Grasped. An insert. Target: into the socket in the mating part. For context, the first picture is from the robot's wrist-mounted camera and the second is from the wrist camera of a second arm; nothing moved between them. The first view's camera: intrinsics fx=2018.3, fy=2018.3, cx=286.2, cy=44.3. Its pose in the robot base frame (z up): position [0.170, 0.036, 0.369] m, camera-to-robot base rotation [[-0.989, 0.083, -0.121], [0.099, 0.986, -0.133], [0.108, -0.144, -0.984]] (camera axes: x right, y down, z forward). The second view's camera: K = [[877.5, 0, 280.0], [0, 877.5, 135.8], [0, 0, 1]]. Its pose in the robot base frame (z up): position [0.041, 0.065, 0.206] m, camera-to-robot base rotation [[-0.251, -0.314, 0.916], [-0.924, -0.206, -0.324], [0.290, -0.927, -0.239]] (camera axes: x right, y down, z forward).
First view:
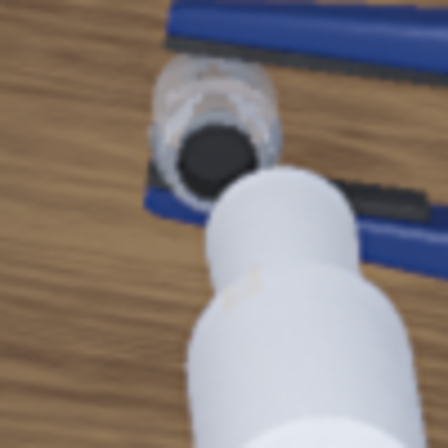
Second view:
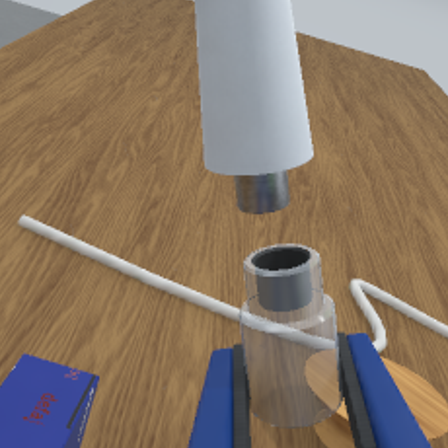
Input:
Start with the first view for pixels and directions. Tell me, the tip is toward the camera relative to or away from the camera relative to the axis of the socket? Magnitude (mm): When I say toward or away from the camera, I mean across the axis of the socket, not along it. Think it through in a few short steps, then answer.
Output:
The first view: tip at (278, 218), socket at (217, 163)
The second view: tip at (263, 204), socket at (281, 257)
Let g be the gap along the axis, d the offset away from the first view's camera, and s the offset to the right in the first view
s ≈ 5.7 mm
In the first view it looks 5.8 mm out along the axis: 0.3 g + 0.95 d - 0.04 s = 5.8
In the second view it looks 7.3 mm out along the axis: 0.92 g - 0.09 d - 0.38 s = 7.3
Solving: g = 10.6 mm, d = 3.0 mm
Answer: Away, 3.0 mm
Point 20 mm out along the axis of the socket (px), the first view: (220, 226)
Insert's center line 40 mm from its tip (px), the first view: (301, 378)
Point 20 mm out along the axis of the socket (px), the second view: (267, 125)
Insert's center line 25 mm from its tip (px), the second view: (244, 21)
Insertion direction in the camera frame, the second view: [0.10, 0.96, 0.26]
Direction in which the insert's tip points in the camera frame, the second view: [0.09, 0.96, 0.26]
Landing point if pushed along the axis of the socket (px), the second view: (271, 276)
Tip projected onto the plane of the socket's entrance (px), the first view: (273, 186)
